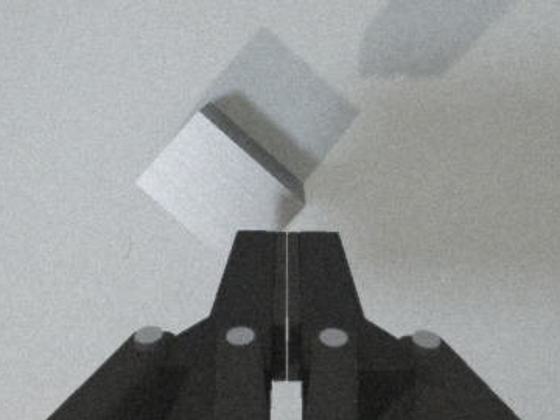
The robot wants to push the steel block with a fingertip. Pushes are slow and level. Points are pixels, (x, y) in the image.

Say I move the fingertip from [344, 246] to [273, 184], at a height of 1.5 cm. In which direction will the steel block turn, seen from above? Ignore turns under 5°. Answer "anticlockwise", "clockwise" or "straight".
anticlockwise
